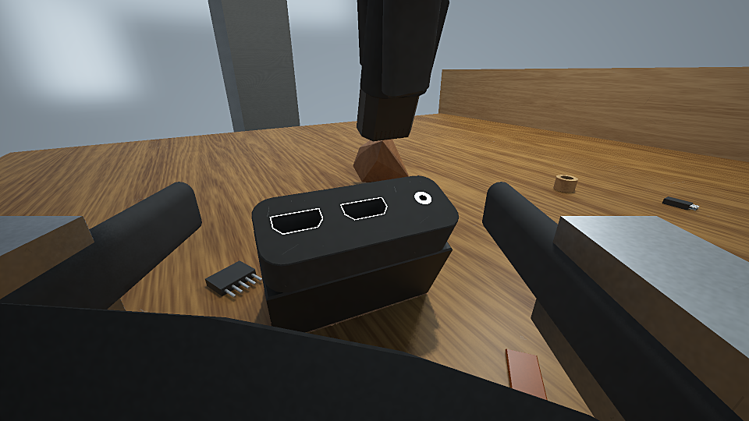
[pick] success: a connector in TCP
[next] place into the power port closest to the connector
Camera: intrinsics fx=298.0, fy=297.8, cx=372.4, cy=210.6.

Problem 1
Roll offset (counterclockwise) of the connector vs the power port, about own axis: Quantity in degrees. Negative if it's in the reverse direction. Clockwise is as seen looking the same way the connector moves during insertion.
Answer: -1
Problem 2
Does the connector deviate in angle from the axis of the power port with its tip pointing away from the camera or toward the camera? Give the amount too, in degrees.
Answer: Away, 1 deg
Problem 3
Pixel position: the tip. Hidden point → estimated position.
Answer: (385, 132)
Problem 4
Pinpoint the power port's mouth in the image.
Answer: (365, 208)
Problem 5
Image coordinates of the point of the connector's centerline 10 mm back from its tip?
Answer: (390, 108)
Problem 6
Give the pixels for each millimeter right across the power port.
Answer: 2.1
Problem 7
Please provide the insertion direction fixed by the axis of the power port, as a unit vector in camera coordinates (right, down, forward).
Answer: [-0.15, 0.68, 0.72]
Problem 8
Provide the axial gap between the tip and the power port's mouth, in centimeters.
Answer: 4.17 cm
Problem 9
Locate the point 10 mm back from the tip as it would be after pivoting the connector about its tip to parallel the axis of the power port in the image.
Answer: (391, 108)
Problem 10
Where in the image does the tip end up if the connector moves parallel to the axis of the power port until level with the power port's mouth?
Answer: (369, 208)
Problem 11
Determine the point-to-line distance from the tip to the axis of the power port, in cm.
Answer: 0.21 cm
